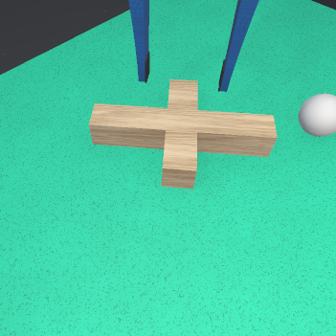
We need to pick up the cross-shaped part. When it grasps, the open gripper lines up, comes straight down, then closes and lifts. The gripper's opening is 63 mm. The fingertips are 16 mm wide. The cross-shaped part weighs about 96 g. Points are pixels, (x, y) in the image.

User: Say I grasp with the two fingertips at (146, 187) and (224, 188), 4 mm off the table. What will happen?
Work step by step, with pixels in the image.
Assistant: Way in: clear.
The fingers overlap it by 22 mm from their tips.
Width at the pads: 26 mm
Once gripped, the pads press on it head-on.
Weight: about 96 g
Center of mass: (180, 130), 52 mm horizontally from the middle of where it's gripped
The pads can hold that.
Answer: It's held firmly, and lifts cleanly.
